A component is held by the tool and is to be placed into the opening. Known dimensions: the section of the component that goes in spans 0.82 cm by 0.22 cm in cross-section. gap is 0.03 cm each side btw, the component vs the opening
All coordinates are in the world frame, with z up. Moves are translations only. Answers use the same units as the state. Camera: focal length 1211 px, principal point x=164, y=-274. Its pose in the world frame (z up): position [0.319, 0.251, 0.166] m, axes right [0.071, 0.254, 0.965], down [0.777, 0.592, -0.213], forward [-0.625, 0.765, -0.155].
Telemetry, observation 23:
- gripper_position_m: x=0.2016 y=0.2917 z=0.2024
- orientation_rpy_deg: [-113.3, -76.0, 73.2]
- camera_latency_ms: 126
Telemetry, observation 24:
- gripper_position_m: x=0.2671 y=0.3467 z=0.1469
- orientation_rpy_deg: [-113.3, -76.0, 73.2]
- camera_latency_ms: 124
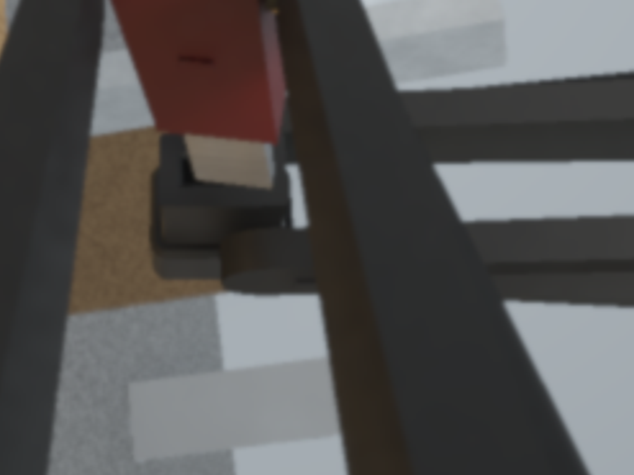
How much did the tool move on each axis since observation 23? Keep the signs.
x=0.0655 y=0.0550 z=-0.0555
